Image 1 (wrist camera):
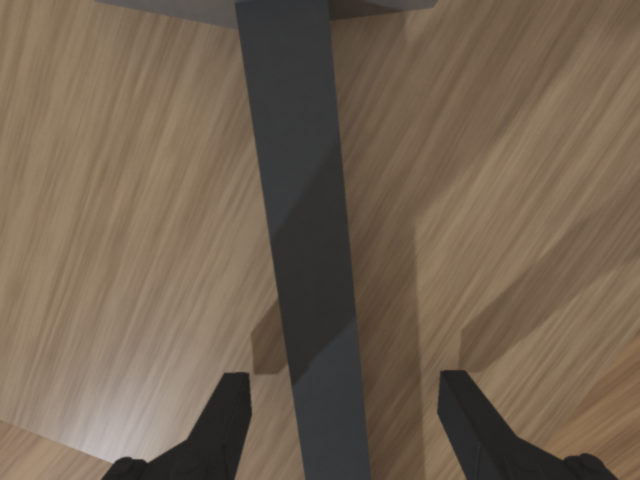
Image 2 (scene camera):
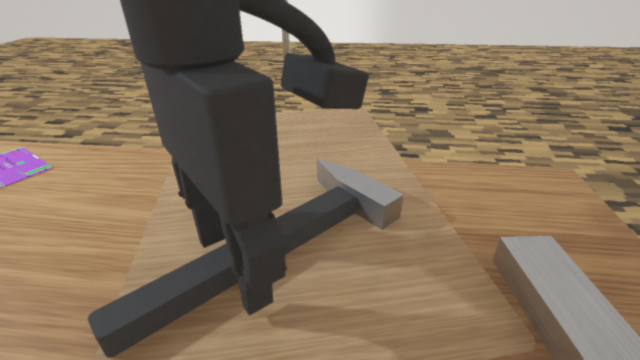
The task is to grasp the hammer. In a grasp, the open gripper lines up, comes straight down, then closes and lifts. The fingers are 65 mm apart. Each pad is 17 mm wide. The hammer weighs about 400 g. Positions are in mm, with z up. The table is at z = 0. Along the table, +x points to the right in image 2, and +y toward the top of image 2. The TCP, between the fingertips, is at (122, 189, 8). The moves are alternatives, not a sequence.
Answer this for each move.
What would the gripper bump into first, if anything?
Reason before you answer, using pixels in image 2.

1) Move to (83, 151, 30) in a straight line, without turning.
Path of the gripper's tip: (233, 269) to (146, 291)
Height above the table: 8 mm to 30 mm
Nothing is in the way.
Answer: Nothing

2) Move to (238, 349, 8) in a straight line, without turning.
Path of the gripper's tip: (233, 269) to (371, 158)
Height above the table: 8 mm to 8 mm
After 115 mm, a finger hits the hammer at (359, 191).
Answer: The hammer

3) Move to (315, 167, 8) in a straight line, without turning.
Path of the gripper's tip: (233, 269) to (525, 293)
Height above the table: 8 mm to 8 mm
After 21 mm, a finger hits the hammer at (250, 231).
Answer: The hammer
